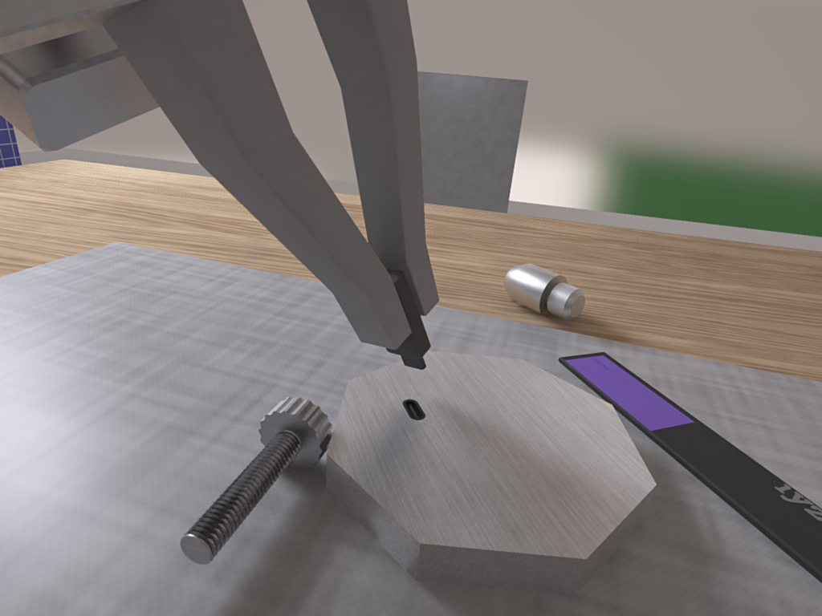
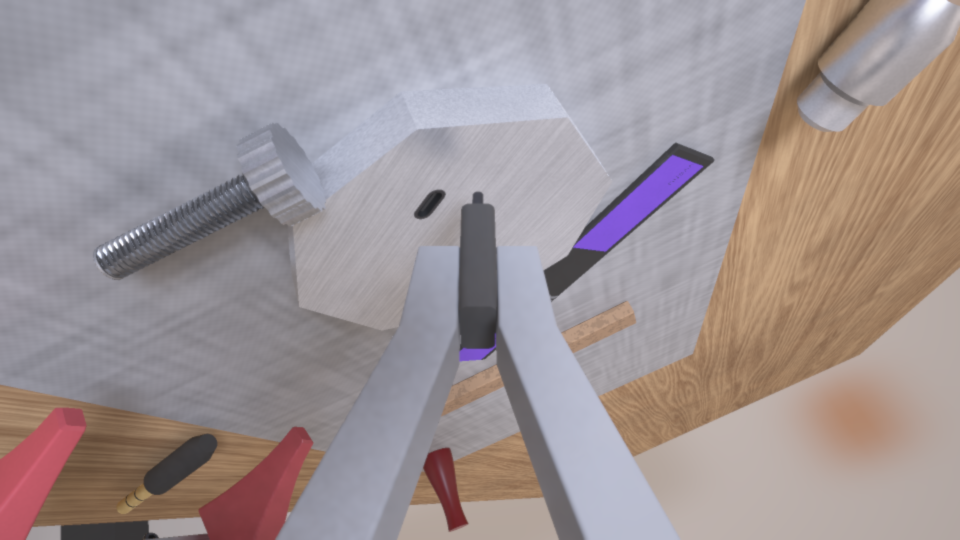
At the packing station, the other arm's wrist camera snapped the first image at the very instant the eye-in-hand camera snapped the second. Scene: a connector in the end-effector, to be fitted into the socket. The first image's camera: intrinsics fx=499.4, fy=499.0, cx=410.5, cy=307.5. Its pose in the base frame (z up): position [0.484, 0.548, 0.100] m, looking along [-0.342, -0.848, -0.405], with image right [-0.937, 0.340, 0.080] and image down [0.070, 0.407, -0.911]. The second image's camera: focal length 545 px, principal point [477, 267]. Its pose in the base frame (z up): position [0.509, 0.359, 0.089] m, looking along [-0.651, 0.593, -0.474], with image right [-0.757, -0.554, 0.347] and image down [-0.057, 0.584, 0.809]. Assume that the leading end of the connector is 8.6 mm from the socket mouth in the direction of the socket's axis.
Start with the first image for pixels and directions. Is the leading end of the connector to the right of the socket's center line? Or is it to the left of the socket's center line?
left

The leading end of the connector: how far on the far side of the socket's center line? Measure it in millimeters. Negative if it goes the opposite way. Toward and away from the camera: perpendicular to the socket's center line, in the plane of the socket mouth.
11

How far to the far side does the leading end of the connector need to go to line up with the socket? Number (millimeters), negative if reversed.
-11

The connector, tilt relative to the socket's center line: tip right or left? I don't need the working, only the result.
right

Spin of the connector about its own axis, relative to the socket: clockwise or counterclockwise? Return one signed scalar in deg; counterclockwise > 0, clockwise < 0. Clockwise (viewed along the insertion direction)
34

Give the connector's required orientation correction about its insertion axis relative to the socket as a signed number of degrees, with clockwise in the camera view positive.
34°

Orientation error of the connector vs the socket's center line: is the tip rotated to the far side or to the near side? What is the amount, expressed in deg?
far side, 12°

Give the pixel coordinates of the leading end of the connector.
[415, 365]

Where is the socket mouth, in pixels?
[413, 409]

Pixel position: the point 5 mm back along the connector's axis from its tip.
[410, 353]

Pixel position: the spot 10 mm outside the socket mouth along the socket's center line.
[416, 381]

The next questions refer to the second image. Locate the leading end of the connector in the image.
[477, 204]

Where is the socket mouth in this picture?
[429, 204]

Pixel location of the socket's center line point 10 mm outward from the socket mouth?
[442, 237]

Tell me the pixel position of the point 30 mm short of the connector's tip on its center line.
[477, 311]

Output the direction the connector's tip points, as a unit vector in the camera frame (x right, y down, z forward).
[0.00, -0.74, 0.67]

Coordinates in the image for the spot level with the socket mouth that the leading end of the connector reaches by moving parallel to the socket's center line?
[465, 177]

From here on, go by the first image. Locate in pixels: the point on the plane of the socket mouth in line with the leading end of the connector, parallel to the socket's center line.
[413, 388]

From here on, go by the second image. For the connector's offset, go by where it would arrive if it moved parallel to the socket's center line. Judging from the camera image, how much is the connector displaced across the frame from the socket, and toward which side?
10 mm toward the right
